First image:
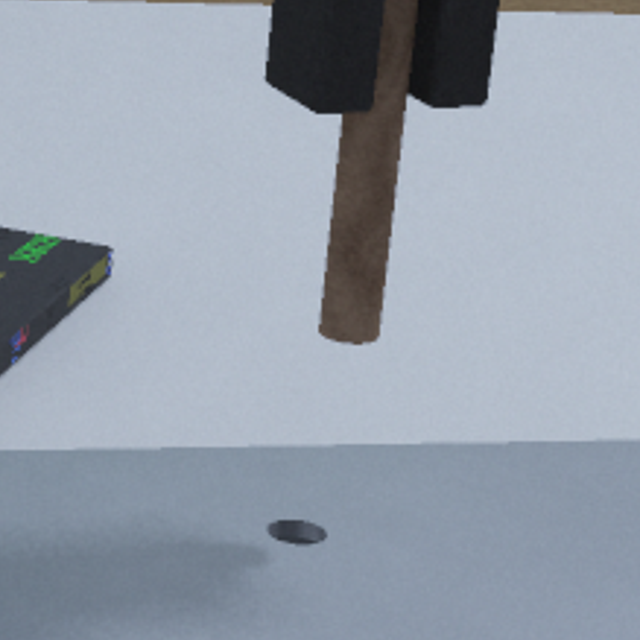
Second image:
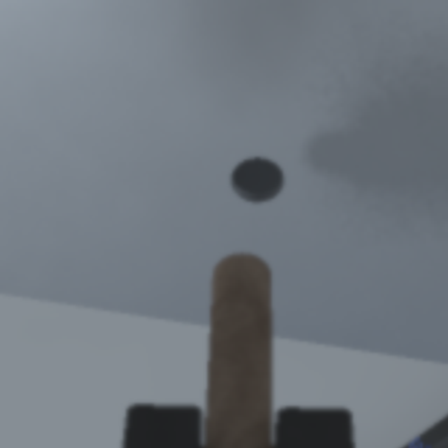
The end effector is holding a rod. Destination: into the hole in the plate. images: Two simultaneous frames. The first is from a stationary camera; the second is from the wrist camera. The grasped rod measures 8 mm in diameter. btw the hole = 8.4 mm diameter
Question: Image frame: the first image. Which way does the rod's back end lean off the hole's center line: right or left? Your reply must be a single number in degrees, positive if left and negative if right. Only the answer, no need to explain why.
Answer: 0.0
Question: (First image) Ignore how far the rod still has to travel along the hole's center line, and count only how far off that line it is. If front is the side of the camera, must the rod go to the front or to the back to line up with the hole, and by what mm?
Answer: To the back, 2.9 mm.
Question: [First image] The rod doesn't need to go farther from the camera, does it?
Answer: Yes, it does.
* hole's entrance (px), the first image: (296, 532)
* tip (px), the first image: (348, 333)
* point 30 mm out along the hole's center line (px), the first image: (319, 327)
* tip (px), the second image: (242, 276)
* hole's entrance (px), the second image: (257, 180)
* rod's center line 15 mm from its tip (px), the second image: (240, 349)
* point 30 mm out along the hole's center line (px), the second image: (256, 300)
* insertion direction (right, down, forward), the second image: [0.00, -0.59, 0.81]
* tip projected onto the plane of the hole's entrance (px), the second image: (244, 155)
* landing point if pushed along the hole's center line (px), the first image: (324, 543)
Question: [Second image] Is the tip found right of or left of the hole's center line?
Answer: left
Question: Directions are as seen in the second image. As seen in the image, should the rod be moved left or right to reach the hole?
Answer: Right
